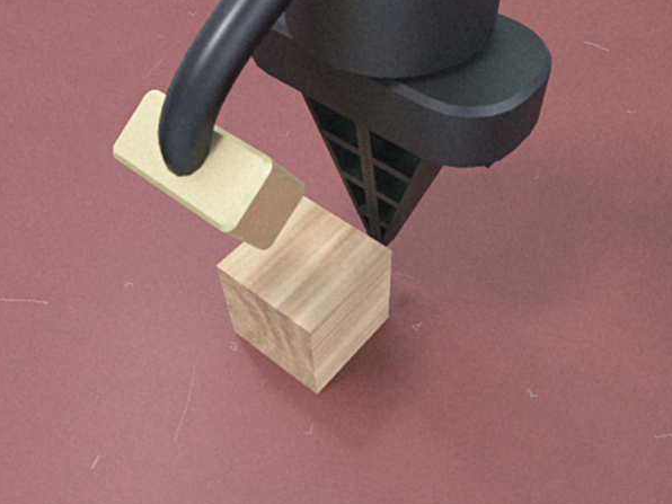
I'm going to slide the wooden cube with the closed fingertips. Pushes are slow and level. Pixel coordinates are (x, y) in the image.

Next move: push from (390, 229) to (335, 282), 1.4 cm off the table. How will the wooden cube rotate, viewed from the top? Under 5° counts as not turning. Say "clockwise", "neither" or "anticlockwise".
neither
